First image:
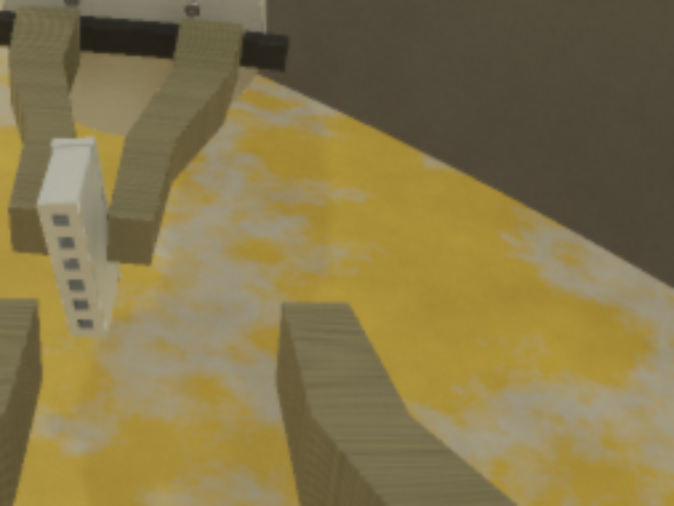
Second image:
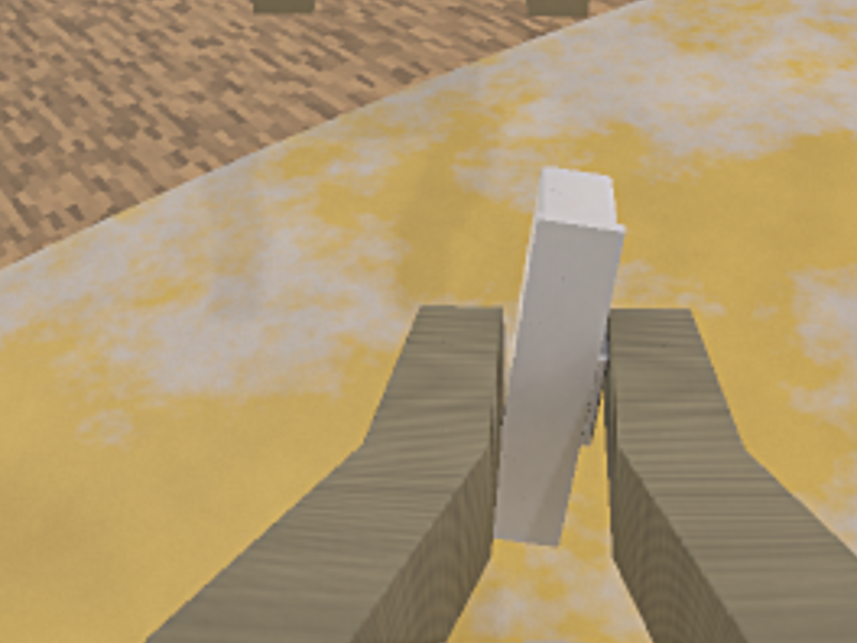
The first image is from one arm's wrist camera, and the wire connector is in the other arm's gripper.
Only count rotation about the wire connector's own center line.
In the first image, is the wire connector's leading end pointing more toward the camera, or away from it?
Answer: toward

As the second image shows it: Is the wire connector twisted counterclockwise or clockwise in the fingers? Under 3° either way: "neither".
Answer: clockwise

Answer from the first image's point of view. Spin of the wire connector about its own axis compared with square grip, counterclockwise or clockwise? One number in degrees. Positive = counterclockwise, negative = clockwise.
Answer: +9

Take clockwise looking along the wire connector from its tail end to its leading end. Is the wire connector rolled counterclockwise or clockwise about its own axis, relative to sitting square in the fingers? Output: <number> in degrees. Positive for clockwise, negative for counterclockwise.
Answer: +9

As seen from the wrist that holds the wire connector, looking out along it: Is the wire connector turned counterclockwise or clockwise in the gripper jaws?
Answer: clockwise
